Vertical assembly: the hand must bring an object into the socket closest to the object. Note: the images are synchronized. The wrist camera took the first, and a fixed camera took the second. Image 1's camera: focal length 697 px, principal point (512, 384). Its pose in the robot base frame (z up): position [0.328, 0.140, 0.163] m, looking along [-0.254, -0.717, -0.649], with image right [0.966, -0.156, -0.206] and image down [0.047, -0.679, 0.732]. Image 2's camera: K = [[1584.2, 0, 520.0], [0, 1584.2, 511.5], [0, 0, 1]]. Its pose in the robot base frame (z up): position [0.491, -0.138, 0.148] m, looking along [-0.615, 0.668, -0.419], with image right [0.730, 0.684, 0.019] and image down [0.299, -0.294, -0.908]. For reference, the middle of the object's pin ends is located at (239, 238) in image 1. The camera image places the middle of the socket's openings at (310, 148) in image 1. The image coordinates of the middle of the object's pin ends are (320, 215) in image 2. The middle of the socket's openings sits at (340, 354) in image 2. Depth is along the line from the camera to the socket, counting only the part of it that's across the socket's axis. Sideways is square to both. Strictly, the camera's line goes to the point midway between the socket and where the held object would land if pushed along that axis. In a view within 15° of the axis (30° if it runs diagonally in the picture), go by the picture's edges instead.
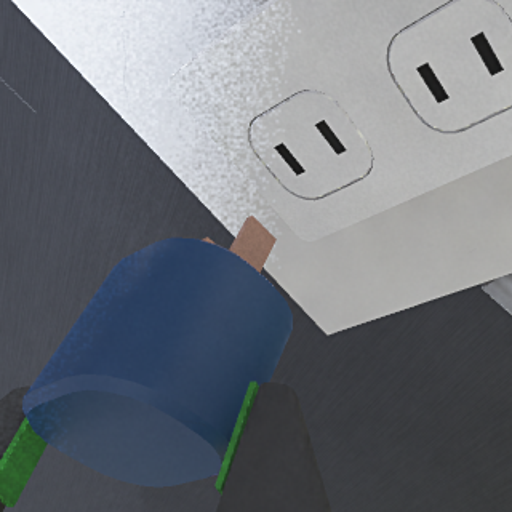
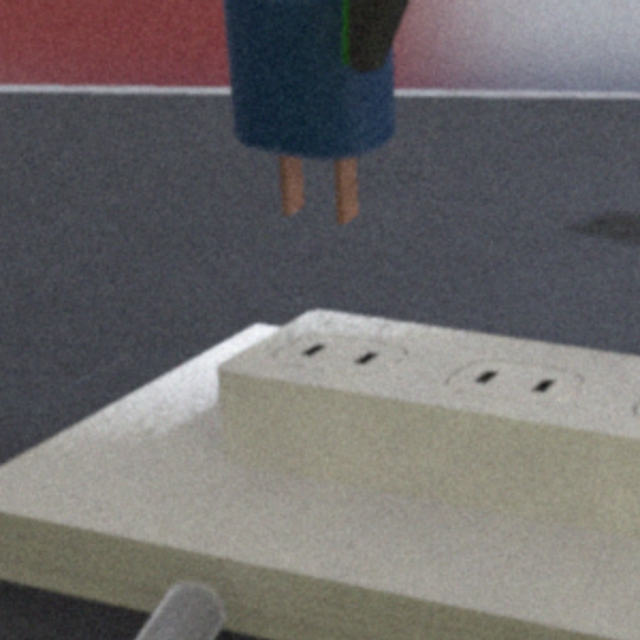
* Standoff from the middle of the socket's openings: 29.9 mm
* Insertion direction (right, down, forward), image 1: [0.21, -0.73, 0.65]

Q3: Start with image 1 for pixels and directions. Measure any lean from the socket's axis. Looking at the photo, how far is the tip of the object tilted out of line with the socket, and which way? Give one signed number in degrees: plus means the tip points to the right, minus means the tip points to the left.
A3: -6°
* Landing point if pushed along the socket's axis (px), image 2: (325, 353)
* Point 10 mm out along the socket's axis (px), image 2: (338, 309)
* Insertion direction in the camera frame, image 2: [-0.02, 0.91, 0.42]
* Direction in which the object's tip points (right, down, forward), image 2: [-0.01, 0.86, 0.51]
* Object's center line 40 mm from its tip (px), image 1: (147, 405)

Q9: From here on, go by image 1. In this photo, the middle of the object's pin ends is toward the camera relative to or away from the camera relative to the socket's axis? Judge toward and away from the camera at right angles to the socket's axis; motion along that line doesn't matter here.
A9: Away

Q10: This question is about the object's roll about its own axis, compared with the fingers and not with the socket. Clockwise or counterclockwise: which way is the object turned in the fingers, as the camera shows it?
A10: counterclockwise

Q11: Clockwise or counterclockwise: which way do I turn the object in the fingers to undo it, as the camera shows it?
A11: clockwise
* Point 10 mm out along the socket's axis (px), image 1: (291, 173)

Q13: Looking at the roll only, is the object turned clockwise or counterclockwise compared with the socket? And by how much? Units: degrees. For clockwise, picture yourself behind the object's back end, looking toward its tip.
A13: Clockwise, 1 degree
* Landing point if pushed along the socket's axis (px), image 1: (302, 157)
